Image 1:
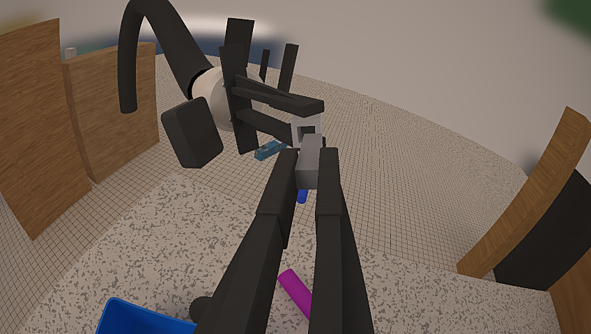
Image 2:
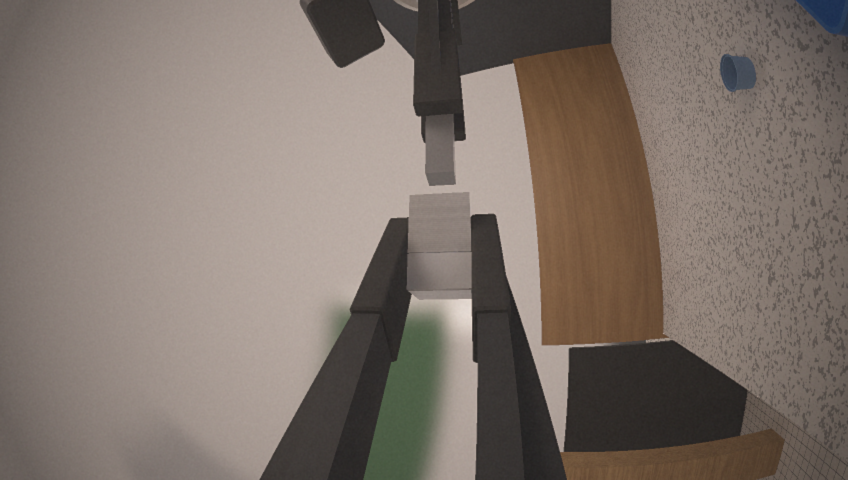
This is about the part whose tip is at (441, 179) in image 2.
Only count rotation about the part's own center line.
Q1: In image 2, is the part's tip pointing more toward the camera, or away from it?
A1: Toward

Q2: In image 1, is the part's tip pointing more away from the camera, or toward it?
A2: Away
